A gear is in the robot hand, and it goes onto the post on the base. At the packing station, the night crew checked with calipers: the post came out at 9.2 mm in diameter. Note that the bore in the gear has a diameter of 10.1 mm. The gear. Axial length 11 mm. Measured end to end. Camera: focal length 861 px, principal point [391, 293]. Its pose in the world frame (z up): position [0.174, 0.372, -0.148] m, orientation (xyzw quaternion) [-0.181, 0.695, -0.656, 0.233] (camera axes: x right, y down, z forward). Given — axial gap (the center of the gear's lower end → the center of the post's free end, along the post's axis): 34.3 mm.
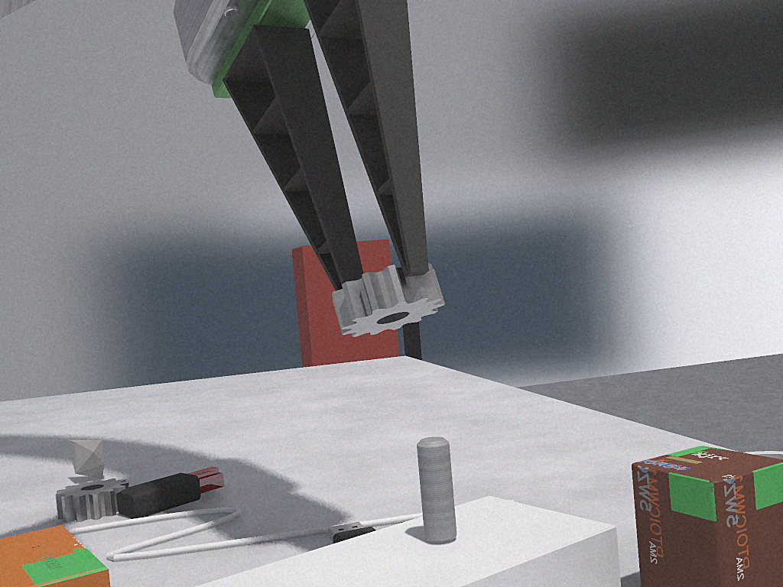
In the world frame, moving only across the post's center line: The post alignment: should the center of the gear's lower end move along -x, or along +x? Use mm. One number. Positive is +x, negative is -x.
-14
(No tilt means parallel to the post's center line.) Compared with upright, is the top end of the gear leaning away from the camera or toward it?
away
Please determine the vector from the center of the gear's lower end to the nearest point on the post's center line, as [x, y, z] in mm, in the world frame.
[-13.6, 5.5, 0.0]
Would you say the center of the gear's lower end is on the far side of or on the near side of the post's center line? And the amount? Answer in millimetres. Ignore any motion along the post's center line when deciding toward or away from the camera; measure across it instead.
far side, 12 mm
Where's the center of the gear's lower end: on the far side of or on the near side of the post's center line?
far side
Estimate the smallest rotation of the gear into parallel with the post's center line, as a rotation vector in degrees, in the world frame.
[-7, -19, 0]
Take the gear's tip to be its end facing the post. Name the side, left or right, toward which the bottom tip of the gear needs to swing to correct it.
left
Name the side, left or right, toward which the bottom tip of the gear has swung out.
right
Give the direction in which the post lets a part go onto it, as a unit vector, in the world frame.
[0.00, 0.00, -1.00]
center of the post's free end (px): [432, 439]
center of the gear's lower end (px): [393, 318]
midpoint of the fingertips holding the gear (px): [387, 296]
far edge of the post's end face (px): [432, 436]
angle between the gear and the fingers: 0°
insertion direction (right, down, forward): [0.09, 1.00, 0.03]
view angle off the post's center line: 78°
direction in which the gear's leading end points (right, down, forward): [0.27, 0.93, -0.26]
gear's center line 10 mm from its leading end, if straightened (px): [390, 284]
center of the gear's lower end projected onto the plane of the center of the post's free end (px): [403, 433]
